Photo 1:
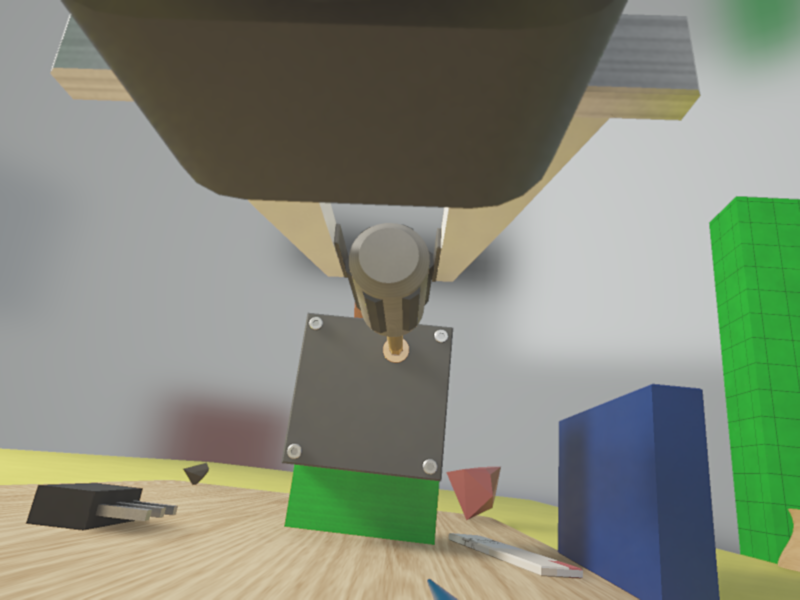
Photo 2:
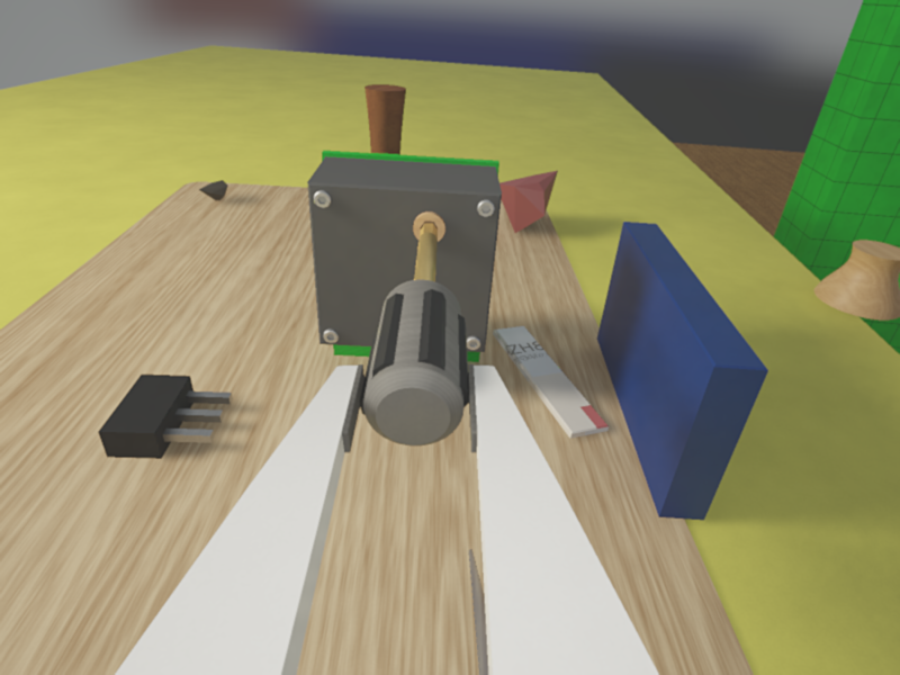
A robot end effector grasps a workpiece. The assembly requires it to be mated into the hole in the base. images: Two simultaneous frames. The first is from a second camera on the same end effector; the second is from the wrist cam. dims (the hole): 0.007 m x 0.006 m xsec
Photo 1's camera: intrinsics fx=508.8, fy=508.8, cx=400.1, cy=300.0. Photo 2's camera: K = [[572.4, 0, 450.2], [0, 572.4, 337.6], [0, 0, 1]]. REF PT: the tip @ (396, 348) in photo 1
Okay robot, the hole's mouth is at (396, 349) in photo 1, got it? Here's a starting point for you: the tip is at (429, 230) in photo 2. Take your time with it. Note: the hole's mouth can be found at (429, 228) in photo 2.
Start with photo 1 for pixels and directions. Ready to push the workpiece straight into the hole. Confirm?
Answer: No. Roll the workpiece 3° clockwise, as seen from its tail end. Then push it straight in.
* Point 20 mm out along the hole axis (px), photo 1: (395, 338)
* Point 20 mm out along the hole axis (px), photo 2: (427, 250)
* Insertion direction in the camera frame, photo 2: [0.00, -0.53, 0.85]
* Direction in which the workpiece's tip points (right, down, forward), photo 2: [0.00, -0.53, 0.85]
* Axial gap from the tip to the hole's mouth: 1.4 mm
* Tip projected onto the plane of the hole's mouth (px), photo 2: (429, 229)
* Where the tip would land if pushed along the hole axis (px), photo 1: (396, 349)
